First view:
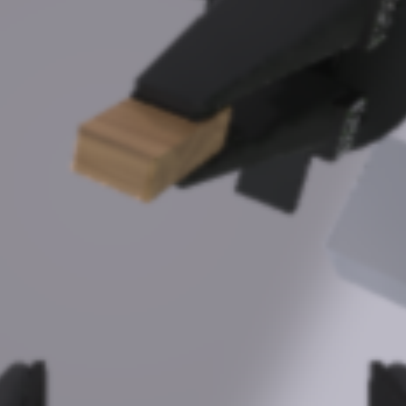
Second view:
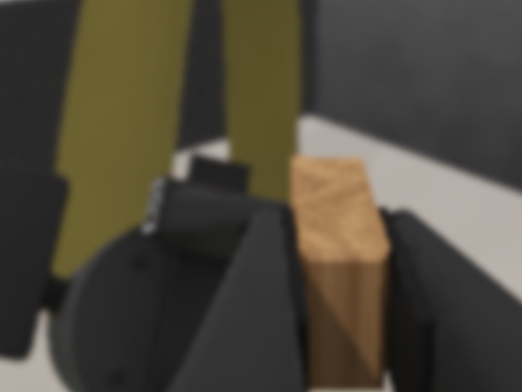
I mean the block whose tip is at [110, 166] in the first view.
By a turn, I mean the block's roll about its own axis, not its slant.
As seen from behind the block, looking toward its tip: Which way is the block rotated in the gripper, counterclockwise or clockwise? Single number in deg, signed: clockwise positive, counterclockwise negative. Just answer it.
0
